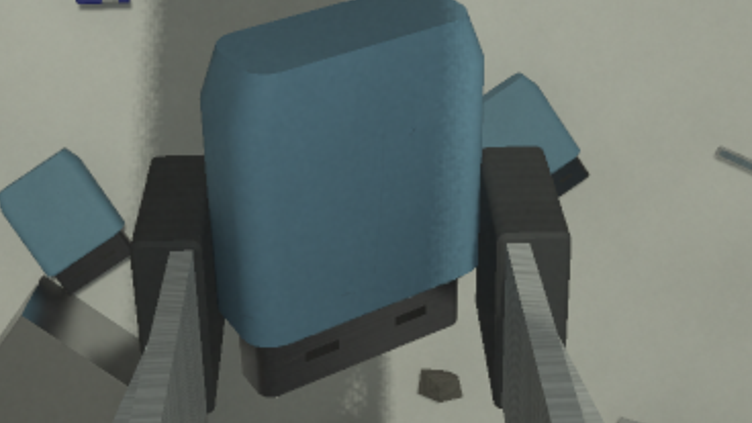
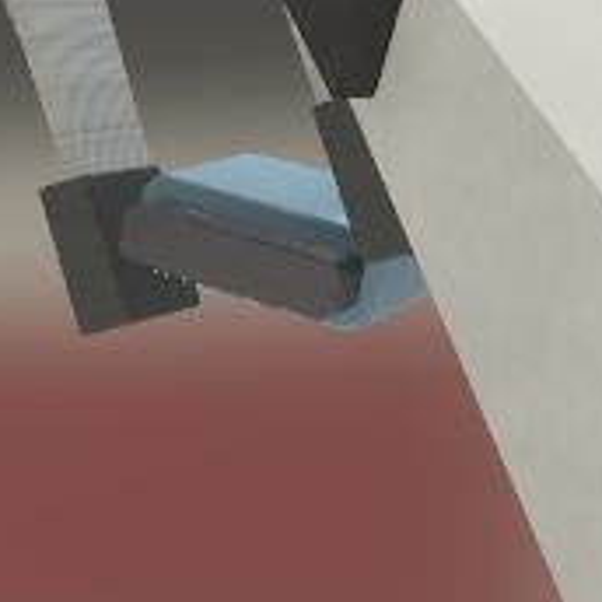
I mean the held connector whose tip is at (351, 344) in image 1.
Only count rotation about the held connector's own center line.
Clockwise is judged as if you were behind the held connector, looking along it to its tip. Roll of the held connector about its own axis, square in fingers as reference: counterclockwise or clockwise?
Counterclockwise
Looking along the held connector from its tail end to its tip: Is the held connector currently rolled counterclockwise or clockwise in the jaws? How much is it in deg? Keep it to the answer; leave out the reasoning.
30 degrees counterclockwise
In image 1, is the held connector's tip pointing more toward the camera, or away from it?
Away
